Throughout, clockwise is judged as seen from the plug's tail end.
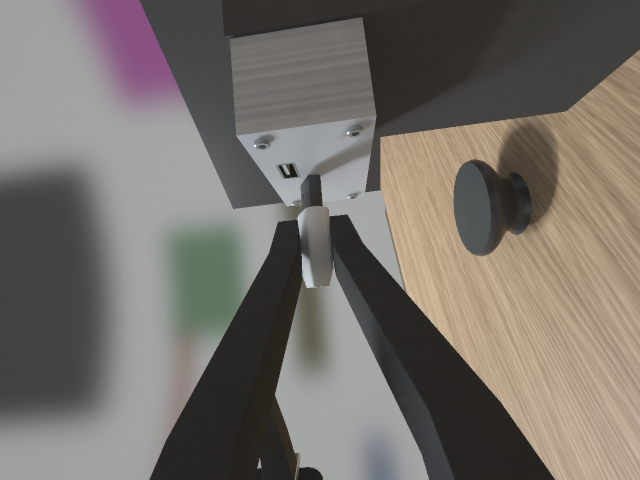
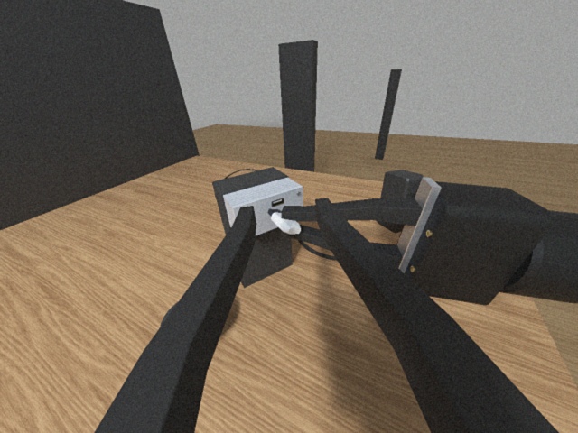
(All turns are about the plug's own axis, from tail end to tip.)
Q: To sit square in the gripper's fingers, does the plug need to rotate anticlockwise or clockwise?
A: anticlockwise

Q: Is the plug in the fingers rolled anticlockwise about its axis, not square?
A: no
